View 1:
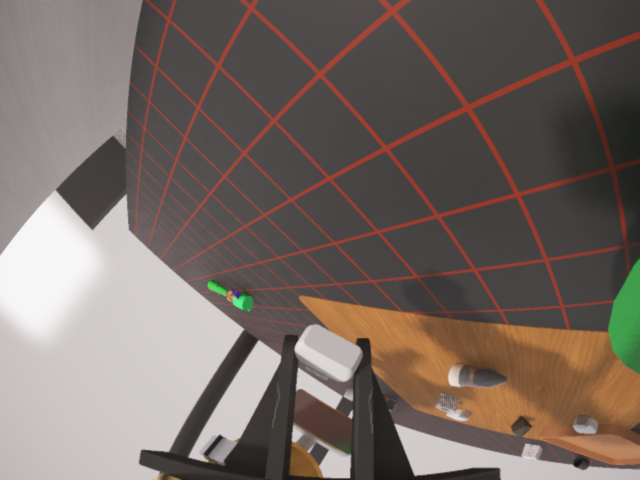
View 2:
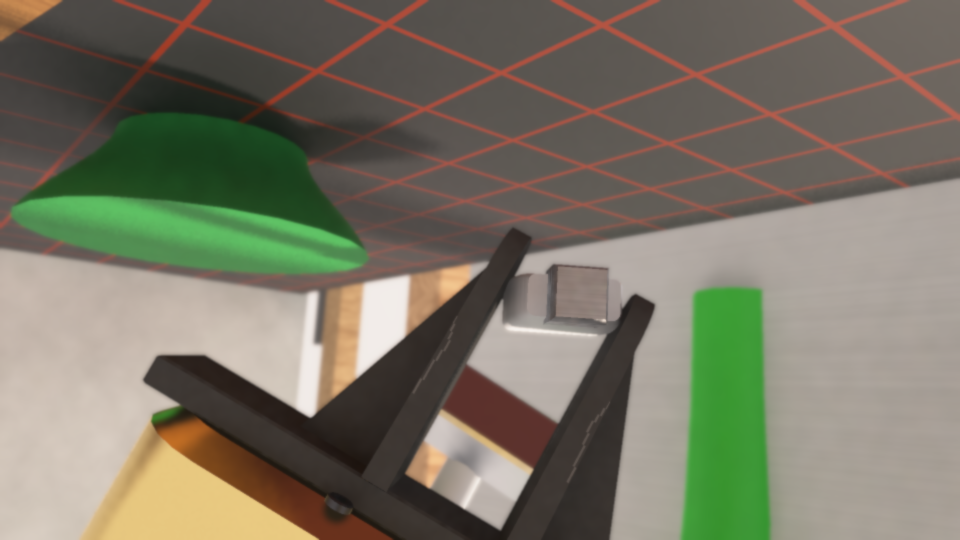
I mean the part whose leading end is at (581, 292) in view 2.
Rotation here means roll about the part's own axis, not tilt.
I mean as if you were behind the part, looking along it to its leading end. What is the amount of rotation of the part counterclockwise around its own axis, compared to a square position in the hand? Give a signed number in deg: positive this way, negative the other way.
-26
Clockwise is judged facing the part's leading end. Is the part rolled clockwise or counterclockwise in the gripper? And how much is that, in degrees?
26 degrees counterclockwise
